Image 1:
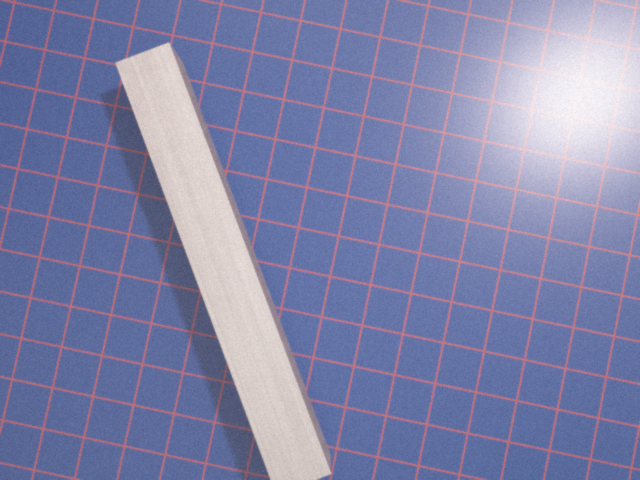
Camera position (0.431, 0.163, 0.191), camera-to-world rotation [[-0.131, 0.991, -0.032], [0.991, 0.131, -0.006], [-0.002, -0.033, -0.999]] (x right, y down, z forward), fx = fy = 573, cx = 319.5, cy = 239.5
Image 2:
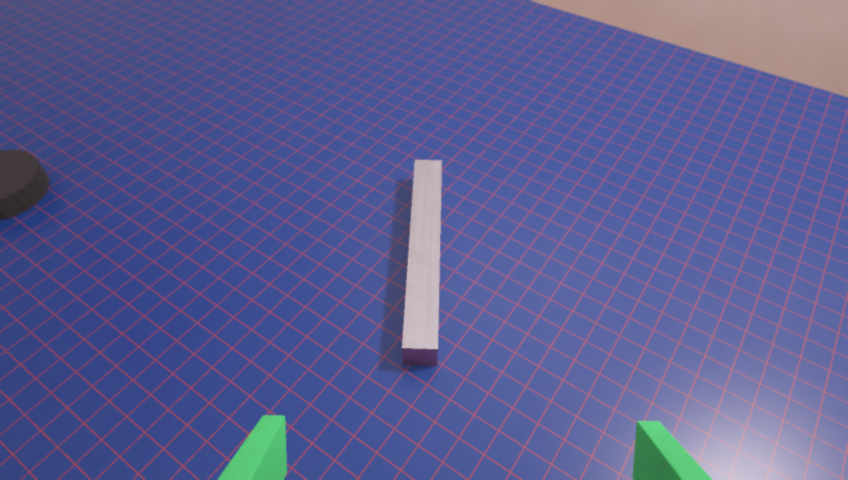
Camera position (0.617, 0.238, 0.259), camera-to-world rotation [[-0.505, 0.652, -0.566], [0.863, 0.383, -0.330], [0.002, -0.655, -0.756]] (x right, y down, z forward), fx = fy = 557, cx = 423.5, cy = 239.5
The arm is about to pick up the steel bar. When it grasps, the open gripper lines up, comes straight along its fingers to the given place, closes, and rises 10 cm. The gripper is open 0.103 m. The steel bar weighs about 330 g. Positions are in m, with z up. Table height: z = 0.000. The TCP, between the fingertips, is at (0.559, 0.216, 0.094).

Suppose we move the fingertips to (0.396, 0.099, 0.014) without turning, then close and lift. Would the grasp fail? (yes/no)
no

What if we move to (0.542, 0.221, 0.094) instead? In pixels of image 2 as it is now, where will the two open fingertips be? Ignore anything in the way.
(333, 406) and (665, 411)

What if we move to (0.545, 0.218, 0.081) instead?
(322, 427) and (638, 431)

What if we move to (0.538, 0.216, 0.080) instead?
(333, 407) and (640, 412)

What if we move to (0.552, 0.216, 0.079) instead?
(308, 444) and (626, 449)
